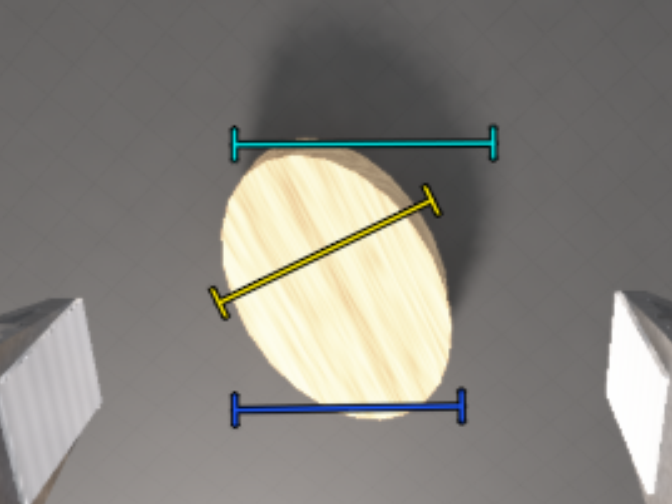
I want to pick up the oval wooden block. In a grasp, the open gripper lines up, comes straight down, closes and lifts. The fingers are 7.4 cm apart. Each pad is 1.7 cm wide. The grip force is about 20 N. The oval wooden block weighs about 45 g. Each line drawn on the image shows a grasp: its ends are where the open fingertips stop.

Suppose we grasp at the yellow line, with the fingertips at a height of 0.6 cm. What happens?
It's held firmly, and lifts cleanly.
